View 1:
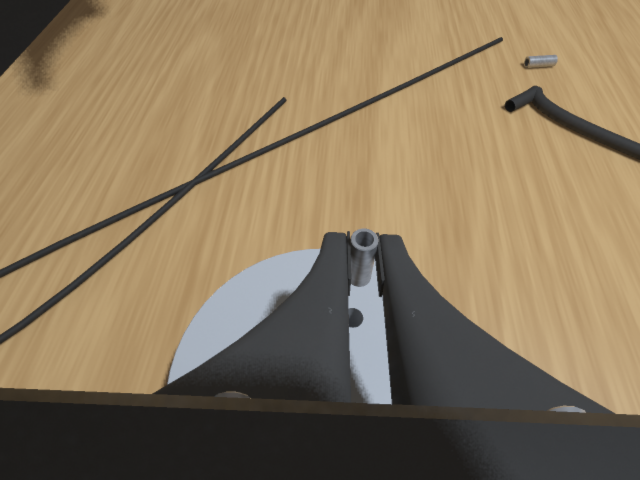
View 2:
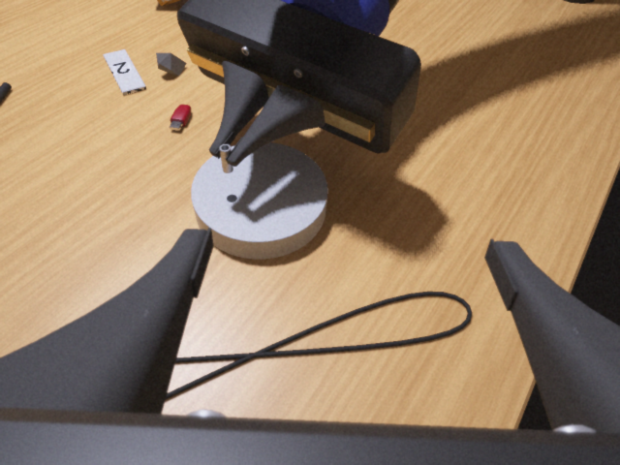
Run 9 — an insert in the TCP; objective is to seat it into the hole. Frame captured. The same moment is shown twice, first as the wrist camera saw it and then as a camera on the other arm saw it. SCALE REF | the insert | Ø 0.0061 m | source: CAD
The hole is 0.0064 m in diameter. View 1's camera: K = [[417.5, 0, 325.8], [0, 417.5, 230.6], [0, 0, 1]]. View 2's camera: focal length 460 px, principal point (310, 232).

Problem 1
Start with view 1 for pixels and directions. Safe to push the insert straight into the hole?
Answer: Yes. It's lined up and straight, so slide it straight in.
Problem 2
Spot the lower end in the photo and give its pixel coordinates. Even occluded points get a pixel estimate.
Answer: (358, 276)
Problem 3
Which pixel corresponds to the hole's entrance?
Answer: (352, 317)
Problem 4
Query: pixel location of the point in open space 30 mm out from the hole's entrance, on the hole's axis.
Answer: (361, 263)
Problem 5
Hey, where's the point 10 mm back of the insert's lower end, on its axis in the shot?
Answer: (362, 254)
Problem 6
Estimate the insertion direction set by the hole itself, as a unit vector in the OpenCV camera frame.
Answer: [-0.02, 0.59, 0.80]
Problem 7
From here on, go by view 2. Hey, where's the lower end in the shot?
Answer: (227, 169)
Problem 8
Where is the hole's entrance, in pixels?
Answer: (231, 198)
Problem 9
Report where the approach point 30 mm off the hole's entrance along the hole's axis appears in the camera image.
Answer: (226, 161)
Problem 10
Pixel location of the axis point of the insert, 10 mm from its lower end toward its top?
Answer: (226, 156)
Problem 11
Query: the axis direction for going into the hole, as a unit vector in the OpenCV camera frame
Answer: [-0.04, 0.61, 0.79]
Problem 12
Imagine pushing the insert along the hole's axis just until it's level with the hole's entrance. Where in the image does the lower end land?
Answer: (231, 198)
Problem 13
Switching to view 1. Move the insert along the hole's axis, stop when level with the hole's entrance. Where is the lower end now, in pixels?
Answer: (352, 317)
